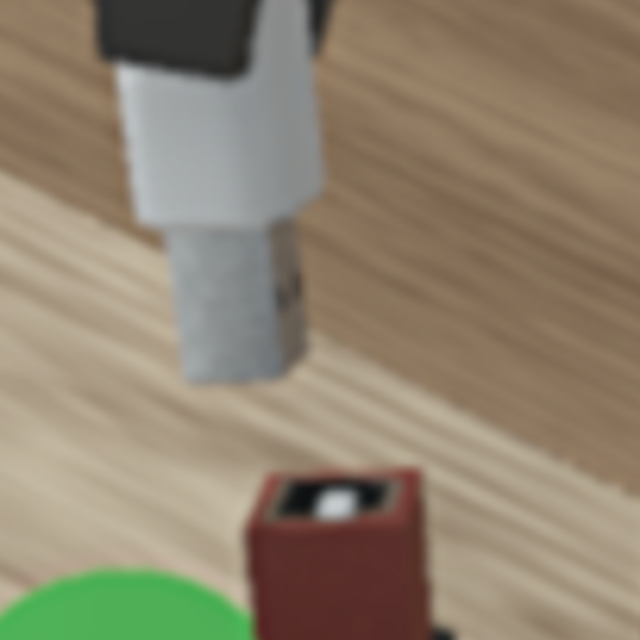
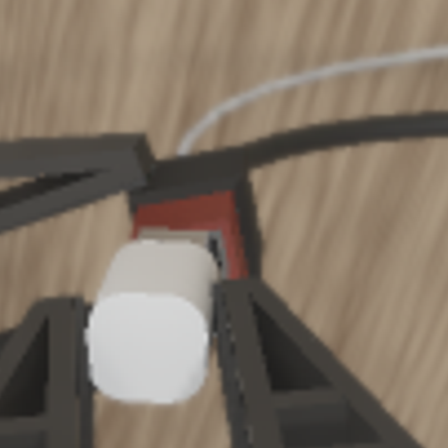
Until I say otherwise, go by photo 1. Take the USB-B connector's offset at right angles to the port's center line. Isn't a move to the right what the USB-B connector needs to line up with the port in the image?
Yes
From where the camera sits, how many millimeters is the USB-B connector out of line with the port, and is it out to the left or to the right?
5 mm, to the left
